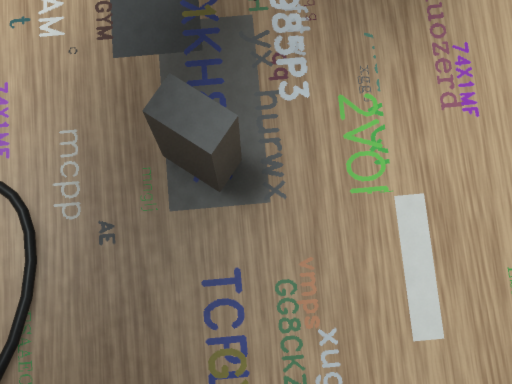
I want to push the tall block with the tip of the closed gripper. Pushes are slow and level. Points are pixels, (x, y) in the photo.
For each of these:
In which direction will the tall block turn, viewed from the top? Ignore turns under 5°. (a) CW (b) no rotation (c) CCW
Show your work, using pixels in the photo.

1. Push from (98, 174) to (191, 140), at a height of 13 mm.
Center of mass: (196, 137)
Looking along the push, its line passes 8 mm left of the center of mass.
Pushing on the left turns it clockwise.
Answer: a
